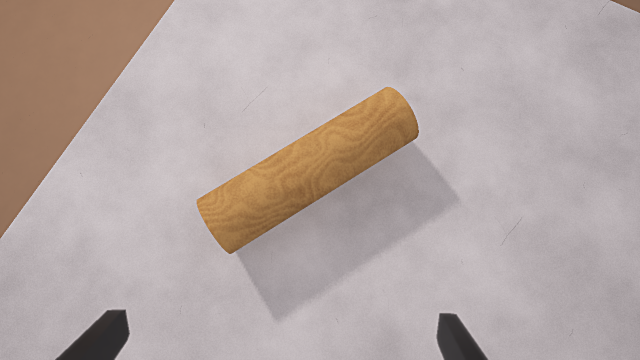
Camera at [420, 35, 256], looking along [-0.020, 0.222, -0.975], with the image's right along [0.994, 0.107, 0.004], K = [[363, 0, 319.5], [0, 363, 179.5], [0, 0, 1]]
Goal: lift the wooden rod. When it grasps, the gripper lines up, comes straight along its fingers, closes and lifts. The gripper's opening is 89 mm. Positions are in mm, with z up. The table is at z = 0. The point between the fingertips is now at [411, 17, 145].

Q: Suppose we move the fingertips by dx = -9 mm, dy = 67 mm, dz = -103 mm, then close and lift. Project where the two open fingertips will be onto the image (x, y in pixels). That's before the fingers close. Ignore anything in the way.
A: [225, 176] and [372, 177]

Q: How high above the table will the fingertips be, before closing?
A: 42 mm

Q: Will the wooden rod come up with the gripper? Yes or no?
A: No
